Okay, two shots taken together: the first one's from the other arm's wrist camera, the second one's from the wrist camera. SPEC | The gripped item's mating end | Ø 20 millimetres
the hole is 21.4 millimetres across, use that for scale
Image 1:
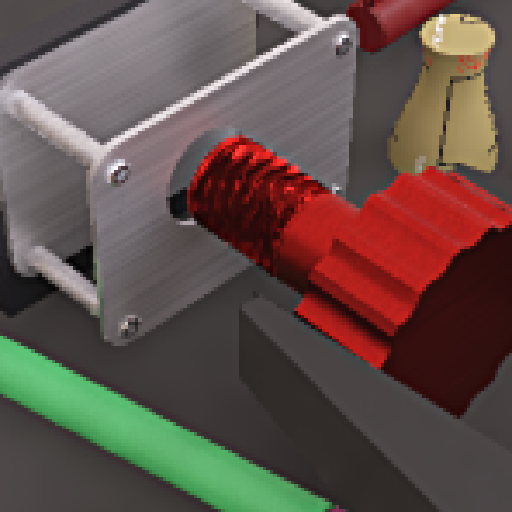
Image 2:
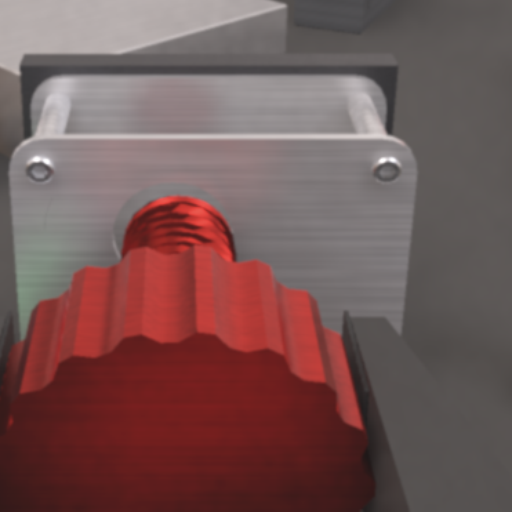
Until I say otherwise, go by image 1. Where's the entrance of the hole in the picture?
x=206, y=176
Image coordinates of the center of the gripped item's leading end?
x=221, y=179
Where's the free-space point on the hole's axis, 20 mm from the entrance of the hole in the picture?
x=278, y=223
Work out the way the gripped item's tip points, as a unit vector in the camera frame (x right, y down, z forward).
[-0.69, -0.56, 0.46]
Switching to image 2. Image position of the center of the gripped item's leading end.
x=178, y=242
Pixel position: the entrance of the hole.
x=172, y=236
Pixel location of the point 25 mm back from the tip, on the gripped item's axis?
x=178, y=324
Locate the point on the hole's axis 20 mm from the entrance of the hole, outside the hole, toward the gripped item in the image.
x=172, y=296
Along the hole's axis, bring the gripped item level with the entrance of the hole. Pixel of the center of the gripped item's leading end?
x=178, y=234
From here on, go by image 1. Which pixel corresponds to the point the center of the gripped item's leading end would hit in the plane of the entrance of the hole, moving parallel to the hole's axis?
x=210, y=172
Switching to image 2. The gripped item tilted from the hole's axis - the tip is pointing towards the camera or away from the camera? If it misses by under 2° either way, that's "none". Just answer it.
none
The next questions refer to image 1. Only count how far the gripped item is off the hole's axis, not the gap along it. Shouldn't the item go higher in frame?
No
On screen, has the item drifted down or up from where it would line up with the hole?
Up
